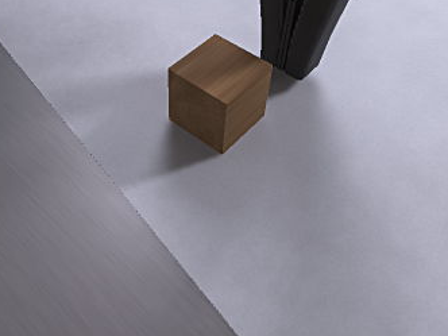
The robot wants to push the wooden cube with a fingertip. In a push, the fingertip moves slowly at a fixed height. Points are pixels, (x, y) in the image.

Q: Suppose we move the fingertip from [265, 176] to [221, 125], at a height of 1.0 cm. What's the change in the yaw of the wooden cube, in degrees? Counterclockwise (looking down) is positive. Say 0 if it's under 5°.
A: -24
